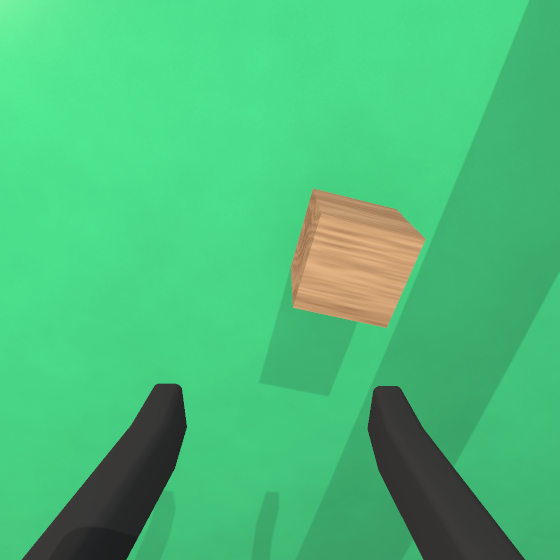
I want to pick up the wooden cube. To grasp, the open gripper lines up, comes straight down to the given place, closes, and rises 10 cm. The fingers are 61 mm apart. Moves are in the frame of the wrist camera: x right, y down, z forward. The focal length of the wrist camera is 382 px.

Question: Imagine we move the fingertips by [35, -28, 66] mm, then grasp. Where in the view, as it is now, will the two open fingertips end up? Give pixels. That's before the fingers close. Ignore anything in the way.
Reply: [286, 308] and [408, 309]

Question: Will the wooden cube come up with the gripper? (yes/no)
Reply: no
